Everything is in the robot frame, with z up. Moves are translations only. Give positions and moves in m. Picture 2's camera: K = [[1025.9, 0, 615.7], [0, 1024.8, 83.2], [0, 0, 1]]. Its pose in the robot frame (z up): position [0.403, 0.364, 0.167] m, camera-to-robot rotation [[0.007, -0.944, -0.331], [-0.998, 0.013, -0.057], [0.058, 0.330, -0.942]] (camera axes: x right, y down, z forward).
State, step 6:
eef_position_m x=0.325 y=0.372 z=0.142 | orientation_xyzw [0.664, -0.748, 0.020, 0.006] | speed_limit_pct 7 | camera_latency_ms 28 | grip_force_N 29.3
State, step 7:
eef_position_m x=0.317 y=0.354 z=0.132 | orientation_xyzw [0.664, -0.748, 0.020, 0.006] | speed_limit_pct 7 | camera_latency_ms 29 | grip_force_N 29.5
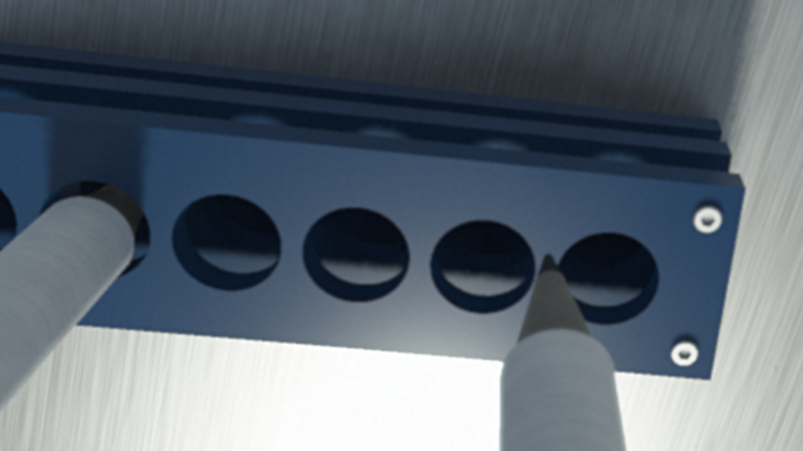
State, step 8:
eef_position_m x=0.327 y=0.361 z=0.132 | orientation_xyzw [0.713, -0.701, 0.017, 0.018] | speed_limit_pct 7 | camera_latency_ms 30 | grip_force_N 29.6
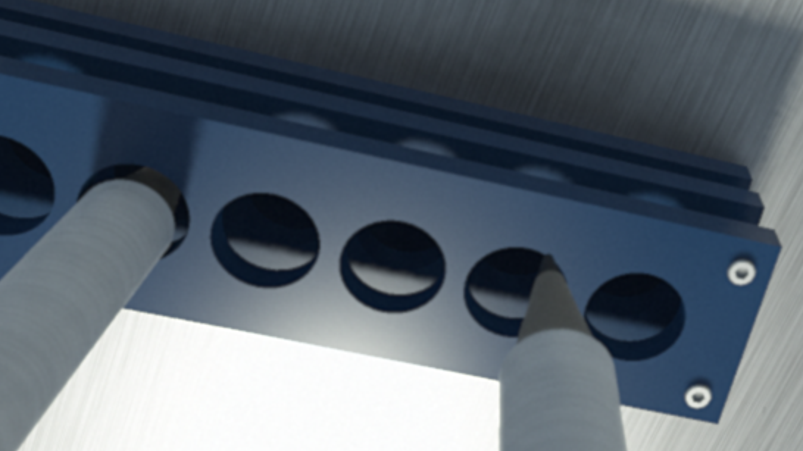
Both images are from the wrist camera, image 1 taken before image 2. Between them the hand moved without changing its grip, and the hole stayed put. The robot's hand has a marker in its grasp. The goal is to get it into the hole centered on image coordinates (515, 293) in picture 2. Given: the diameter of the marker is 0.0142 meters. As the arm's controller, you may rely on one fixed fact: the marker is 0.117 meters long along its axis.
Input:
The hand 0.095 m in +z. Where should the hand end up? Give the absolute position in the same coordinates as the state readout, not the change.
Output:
x=0.327 y=0.361 z=0.227
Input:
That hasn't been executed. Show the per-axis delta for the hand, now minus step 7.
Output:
x=0.010 y=0.007 z=0.000
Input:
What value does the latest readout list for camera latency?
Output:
30 ms
